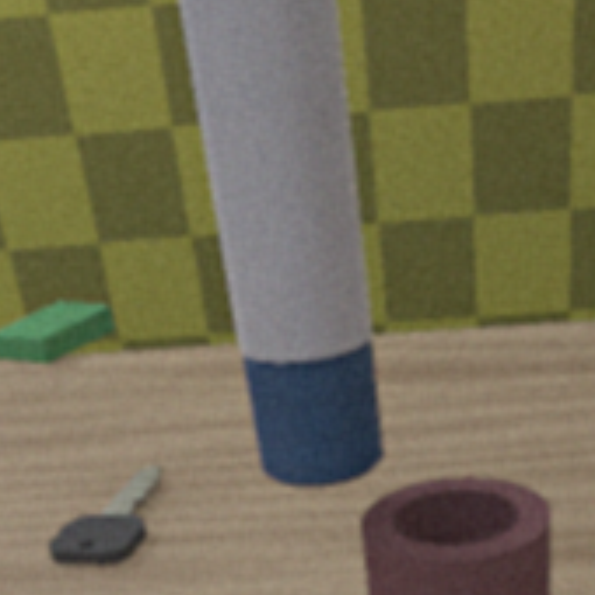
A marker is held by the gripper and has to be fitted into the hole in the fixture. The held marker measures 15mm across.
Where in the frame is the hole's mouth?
[455, 516]
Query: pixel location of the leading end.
[324, 467]
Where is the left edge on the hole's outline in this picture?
[391, 522]
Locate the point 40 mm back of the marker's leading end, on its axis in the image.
[268, 73]
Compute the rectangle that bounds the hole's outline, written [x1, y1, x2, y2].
[391, 489, 520, 545]
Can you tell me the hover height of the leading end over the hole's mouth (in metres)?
0.0048 m
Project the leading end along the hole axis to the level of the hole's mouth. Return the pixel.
[328, 505]
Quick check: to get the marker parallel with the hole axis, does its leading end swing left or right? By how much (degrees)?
Left, 1°
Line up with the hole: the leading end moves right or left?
Right
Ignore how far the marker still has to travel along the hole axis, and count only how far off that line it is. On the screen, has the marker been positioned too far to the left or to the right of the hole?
It has been positioned too far to the left.
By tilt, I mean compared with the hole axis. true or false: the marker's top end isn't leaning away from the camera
false
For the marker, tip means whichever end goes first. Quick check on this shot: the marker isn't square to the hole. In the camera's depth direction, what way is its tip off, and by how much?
Toward the camera, 2°
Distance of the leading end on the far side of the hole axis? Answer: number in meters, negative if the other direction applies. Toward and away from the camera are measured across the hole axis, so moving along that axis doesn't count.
0.0062
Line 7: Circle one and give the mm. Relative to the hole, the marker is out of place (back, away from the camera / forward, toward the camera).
Back, away from the camera, 6.2 mm
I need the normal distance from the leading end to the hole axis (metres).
0.0164 m
